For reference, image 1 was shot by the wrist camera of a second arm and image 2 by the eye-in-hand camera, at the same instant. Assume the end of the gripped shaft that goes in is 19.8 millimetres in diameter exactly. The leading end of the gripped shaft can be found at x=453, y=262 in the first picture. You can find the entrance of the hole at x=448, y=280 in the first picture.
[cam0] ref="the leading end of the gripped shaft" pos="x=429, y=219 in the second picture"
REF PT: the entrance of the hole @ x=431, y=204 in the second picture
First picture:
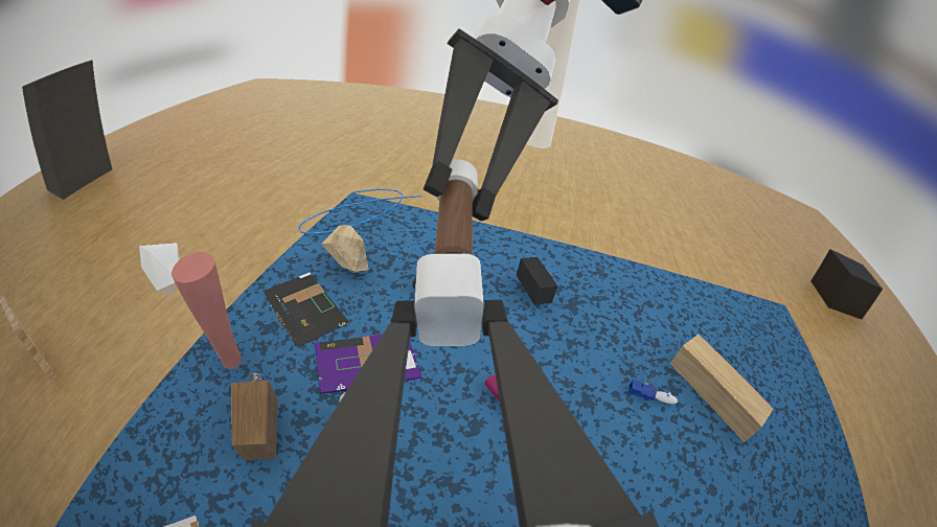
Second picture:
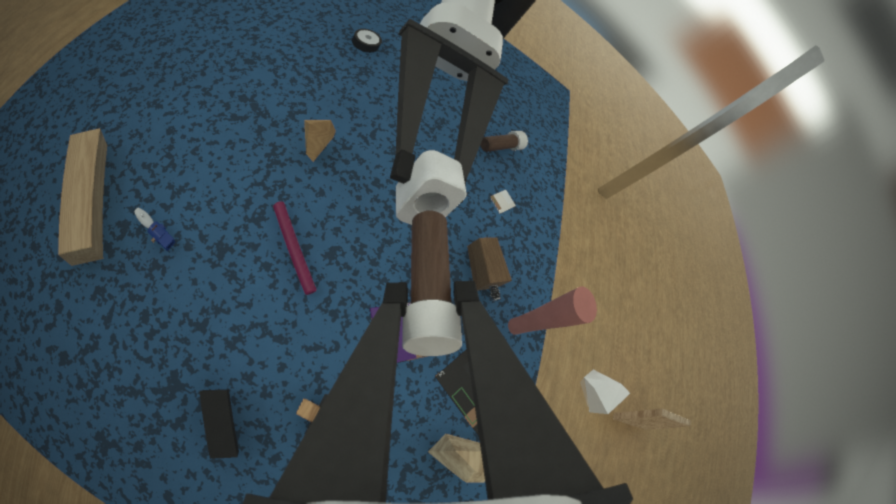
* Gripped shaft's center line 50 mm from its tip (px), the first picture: x=455, y=200
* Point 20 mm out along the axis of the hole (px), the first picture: x=448, y=250
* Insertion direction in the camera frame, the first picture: [0.03, 0.74, -0.67]
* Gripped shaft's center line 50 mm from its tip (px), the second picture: x=430, y=298
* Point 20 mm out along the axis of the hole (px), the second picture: x=433, y=231
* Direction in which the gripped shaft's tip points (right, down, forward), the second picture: [-0.03, -0.80, 0.60]
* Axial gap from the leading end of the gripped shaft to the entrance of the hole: 12.1 mm
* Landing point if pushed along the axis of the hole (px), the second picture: x=428, y=203
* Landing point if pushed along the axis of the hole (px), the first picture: x=453, y=281
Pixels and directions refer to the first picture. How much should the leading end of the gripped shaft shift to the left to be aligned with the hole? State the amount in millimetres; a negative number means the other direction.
2.3
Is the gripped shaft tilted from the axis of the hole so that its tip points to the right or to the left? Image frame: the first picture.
Left
